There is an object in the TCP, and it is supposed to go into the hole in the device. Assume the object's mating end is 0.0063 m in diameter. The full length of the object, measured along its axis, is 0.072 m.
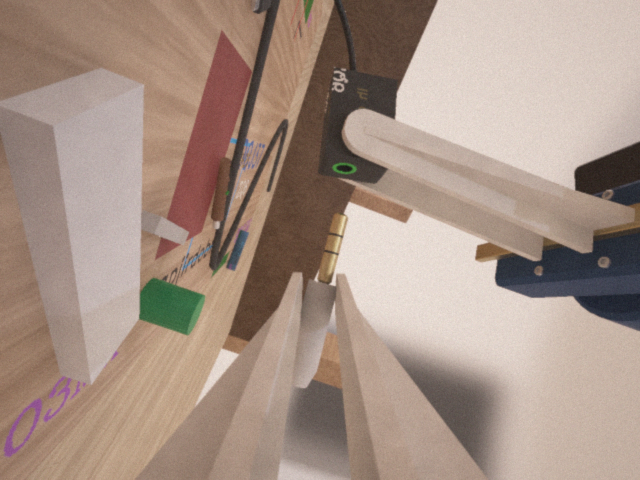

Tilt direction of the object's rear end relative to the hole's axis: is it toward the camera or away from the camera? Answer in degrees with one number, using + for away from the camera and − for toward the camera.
8

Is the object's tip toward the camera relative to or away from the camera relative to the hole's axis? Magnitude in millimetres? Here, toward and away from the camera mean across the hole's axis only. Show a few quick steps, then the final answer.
Tip at (341, 214), hole at (344, 168)
Gap along the axis ≈ 18.0 mm
Pushed straight in, it lands at (345, 175)
Its miss has a component of 6.6 px away from the camera
Scale that way ≈ 1.02 px/mm
Offset = 6.6 / 1.02 = 6.5 mm
=> Away, 6.5 mm

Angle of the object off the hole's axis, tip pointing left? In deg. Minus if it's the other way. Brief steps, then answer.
Tip at (341, 214)
50 mm back along its center line: (311, 330)
If it were straight, that would be at (330, 335)
The difference has a component of 19.9 px left
At about 2.5 px/mm, that's 19.9 / 2.5 = 8.0 mm
Its rear end leans asin(8.0 / 50) = 9° that way, so its tip points right
=> -9

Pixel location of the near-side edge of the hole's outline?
(344, 164)

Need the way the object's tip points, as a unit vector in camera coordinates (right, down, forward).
[0.26, -0.96, 0.10]
